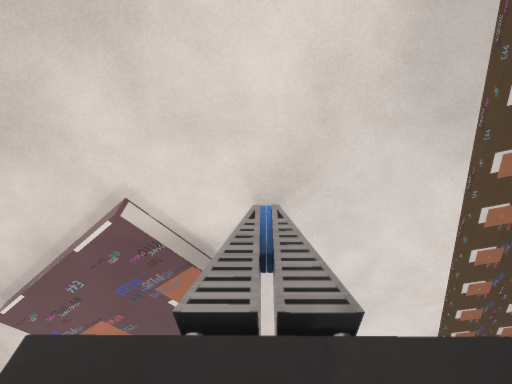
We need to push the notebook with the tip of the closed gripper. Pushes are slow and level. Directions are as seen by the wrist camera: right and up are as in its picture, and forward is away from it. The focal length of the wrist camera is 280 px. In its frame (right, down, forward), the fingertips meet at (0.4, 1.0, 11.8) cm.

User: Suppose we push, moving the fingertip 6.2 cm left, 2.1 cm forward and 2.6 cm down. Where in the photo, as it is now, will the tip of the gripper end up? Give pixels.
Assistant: (139, 263)

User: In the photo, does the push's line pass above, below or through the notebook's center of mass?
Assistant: Above it

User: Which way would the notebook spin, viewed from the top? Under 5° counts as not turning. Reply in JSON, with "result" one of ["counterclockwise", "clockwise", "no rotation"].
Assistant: {"result": "counterclockwise"}
